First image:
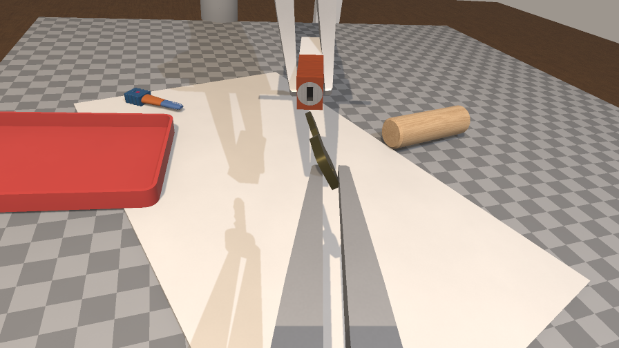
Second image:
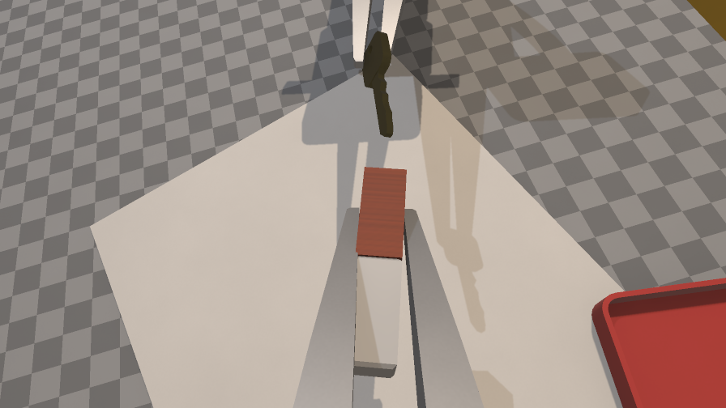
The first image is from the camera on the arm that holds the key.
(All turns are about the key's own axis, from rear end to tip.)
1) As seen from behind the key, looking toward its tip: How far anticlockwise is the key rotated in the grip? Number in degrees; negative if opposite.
+24
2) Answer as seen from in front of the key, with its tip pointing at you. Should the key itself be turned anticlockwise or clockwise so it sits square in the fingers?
Anticlockwise
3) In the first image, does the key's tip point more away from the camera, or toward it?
Away
